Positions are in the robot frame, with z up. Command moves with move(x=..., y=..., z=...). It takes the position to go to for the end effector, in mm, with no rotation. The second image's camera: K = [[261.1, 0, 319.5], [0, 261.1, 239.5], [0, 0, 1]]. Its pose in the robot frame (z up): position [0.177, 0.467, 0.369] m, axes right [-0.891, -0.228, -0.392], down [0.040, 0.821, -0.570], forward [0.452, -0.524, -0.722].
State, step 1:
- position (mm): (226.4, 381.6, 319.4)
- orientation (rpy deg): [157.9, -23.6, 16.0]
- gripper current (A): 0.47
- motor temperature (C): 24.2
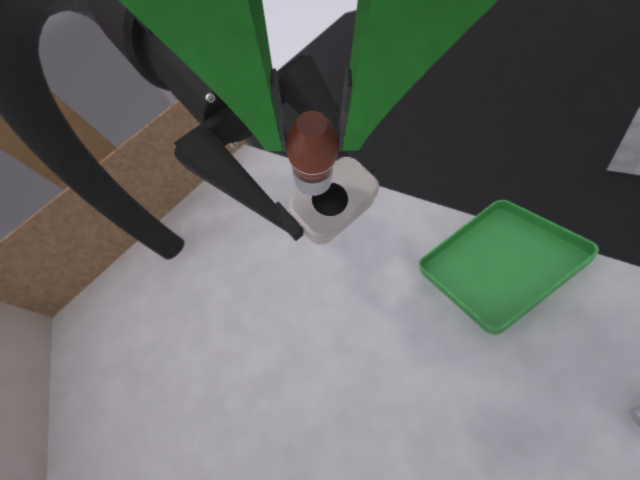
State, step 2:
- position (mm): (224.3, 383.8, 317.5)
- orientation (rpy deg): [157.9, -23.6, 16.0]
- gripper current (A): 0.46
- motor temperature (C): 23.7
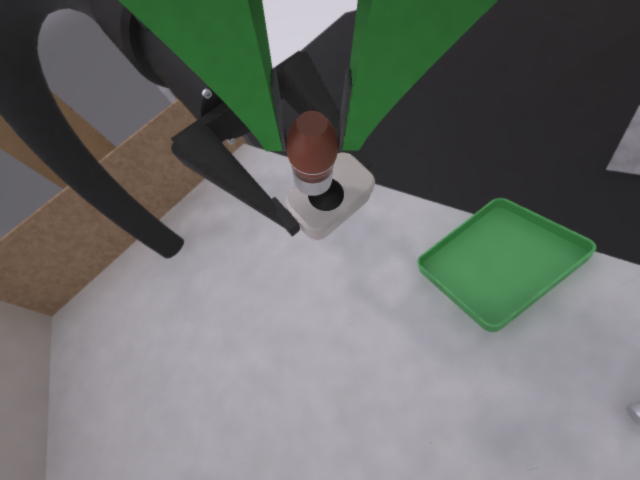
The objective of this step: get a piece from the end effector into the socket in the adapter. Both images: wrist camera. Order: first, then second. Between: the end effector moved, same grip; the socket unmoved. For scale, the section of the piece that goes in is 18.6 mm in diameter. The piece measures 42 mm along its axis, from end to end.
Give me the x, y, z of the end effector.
(224.3, 383.8, 317.5)
